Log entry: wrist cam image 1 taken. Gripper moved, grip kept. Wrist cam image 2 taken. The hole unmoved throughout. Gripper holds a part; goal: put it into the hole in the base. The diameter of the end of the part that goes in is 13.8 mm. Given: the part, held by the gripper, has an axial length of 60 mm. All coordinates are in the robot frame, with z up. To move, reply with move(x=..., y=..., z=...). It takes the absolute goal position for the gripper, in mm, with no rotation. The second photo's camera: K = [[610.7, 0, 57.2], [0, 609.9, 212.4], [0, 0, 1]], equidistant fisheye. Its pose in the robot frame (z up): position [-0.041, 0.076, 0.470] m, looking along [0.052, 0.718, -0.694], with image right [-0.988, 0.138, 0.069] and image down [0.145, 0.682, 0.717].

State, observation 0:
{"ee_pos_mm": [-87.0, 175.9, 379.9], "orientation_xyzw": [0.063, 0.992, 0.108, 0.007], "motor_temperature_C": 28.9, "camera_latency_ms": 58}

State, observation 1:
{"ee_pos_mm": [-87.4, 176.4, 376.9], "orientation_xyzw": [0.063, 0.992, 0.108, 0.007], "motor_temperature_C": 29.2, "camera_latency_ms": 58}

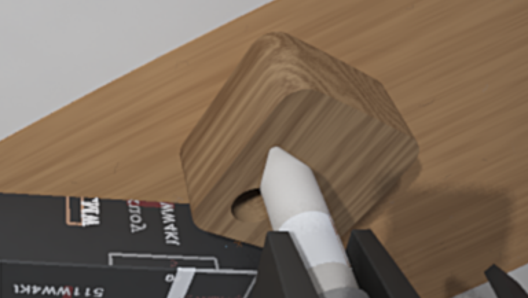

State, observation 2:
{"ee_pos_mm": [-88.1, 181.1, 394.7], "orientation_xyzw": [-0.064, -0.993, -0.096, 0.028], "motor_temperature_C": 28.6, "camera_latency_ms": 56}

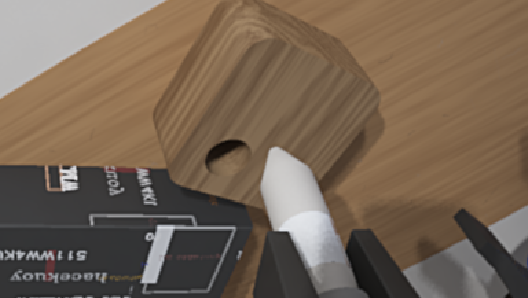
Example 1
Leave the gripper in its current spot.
move(x=-88.1, y=181.1, z=394.7)
